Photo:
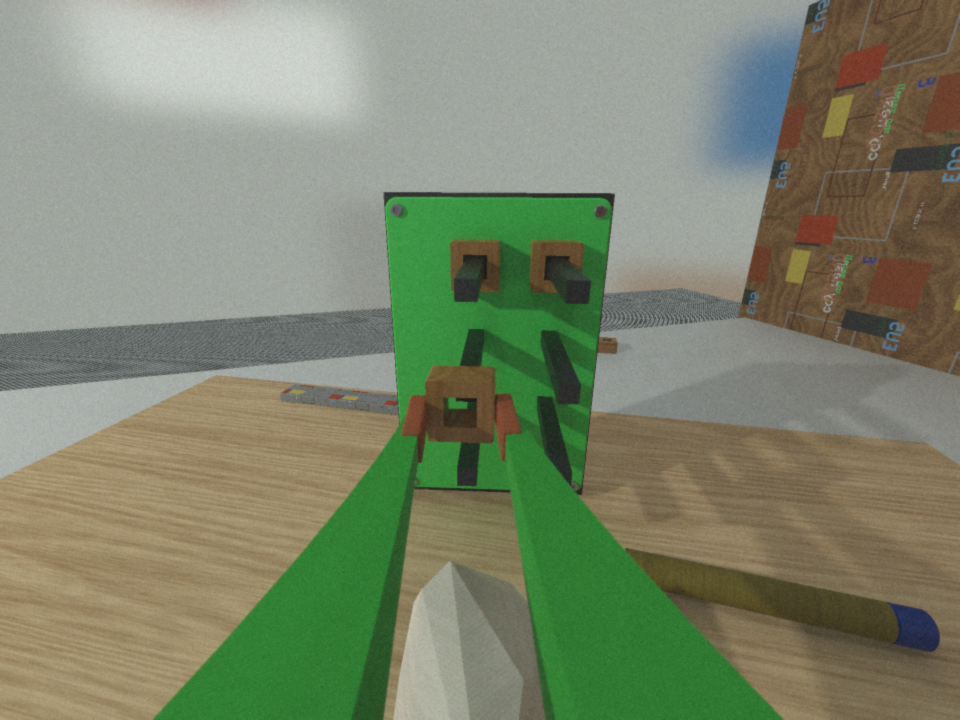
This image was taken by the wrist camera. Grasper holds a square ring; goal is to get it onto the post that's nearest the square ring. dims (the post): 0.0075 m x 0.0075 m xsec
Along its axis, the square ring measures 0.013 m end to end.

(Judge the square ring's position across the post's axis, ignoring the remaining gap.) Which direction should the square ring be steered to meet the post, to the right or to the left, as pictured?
It should be steered to the right.
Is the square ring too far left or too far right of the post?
left
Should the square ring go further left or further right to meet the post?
right
